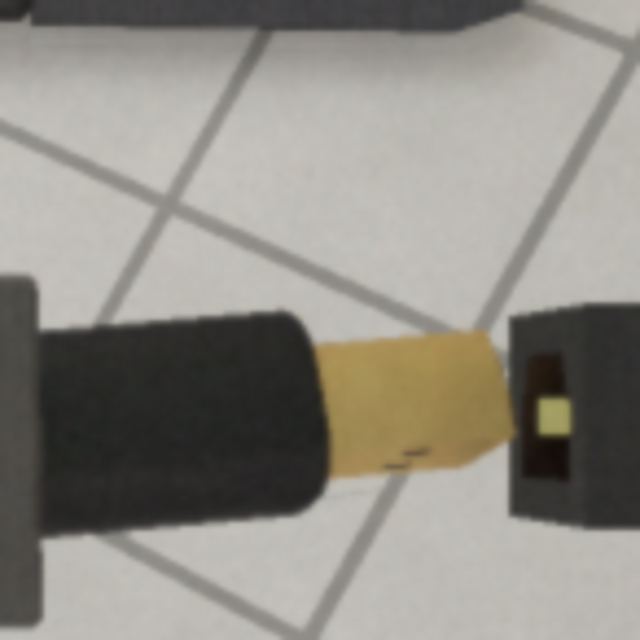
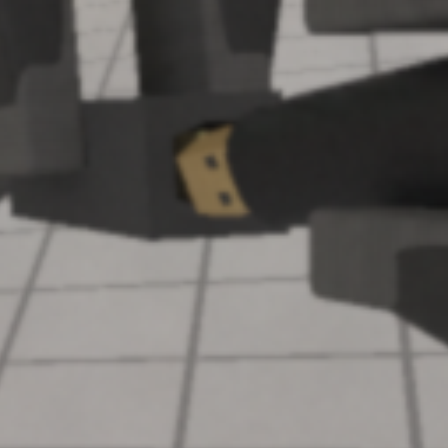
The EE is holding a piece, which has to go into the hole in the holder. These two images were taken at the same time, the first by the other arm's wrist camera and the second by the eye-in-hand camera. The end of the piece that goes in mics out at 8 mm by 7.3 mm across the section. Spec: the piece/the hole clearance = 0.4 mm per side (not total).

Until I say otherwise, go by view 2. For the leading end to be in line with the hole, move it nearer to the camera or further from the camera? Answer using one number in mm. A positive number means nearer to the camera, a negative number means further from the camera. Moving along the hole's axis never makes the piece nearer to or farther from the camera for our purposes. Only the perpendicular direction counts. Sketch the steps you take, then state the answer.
View 2: leading end at (220, 174), hole at (215, 165)
View 1: leading end at (481, 396), hole at (544, 416)
Let g be the gap along the axis, d the offset away from view 2's camera, and s the offset downward in view 2
s ≈ 0.8 mm
In view 2 it looks 0.5 mm out along the axis: 0.42 g + 0.91 d - 0.01 s = 0.5
In view 1 it looks 3.7 mm out along the axis: 0.95 g + 0.04 d + 0.32 s = 3.7
Solving: g = 3.7 mm, d = -1.1 mm
Final answer: -1.1

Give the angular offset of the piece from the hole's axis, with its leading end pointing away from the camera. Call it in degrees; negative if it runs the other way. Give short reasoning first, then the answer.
If it were straight, the piece would be seen about 25° from end-on
It's seen about 30° from end-on
Its rear end leans 30 - 25 = 5° further from the camera, so its leading end points nearer to the camera
Final answer: -5

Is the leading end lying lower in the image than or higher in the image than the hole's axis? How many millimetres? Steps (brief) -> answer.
Leading end at (220, 174), hole at (215, 165)
Gap along the axis ≈ 3.7 mm
Pushed straight in, it lands at (203, 172)
Its miss has a component of 8.0 px toward the bottom of the picture
Scale that way ≈ 10.18 px/mm
Offset = 8.0 / 10.18 = 0.8 mm
Final answer: 0.8 mm lower

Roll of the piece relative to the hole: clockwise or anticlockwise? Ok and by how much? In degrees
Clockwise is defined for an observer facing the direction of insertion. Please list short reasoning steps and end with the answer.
Across its leading end, its midline runs from (205, 134) to (236, 213)
Matched to the hole, that would run from (215, 132) to (225, 215)
So it's rolled about 15° anticlockwise
Final answer: 15° anticlockwise

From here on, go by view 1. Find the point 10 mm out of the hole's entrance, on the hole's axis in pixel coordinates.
(383, 416)

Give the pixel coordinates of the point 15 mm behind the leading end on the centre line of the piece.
(251, 417)

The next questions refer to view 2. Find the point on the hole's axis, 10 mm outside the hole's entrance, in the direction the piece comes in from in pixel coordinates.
(266, 168)

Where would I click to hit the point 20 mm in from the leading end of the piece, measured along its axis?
(351, 150)

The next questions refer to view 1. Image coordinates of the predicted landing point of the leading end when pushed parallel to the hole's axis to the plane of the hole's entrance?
(540, 396)

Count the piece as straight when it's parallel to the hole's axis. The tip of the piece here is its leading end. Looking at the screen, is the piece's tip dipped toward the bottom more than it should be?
No

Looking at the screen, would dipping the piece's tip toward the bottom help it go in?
Yes
